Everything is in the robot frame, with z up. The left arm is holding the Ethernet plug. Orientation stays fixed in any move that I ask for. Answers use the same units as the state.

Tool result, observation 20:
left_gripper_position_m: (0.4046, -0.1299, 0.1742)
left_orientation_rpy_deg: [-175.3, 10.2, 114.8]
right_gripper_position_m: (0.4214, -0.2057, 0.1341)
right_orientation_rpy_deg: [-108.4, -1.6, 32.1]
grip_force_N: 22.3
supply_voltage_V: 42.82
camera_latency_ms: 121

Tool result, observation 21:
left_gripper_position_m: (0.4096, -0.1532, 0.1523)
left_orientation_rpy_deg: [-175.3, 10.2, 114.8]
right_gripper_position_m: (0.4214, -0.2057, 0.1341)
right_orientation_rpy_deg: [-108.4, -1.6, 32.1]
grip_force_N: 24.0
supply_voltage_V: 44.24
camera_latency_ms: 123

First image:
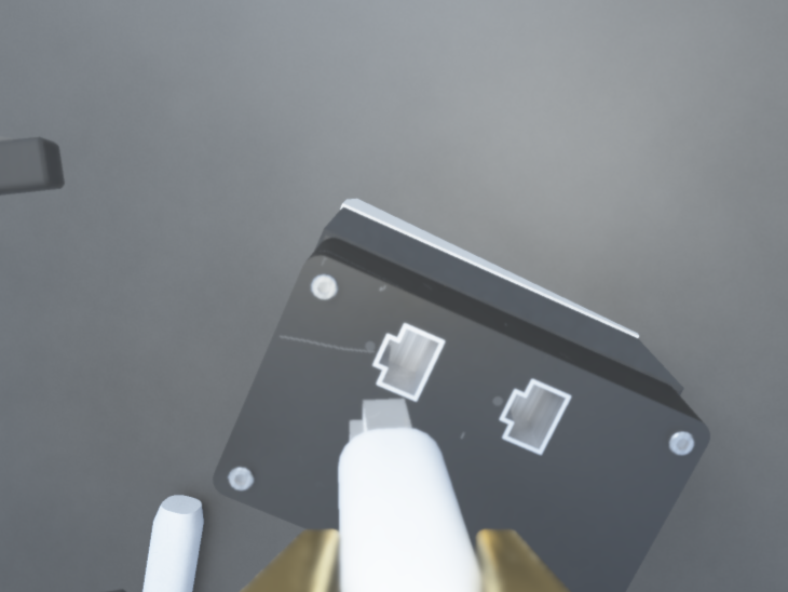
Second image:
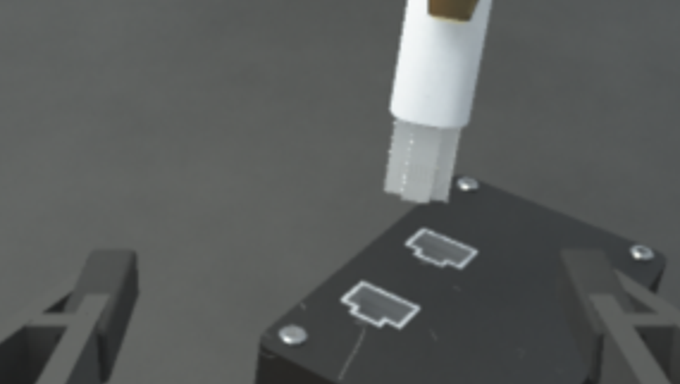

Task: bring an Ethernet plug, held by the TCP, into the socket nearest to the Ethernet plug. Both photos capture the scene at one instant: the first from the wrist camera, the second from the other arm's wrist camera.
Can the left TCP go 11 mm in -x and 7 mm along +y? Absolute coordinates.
(0.3986, -0.1462, 0.1523)
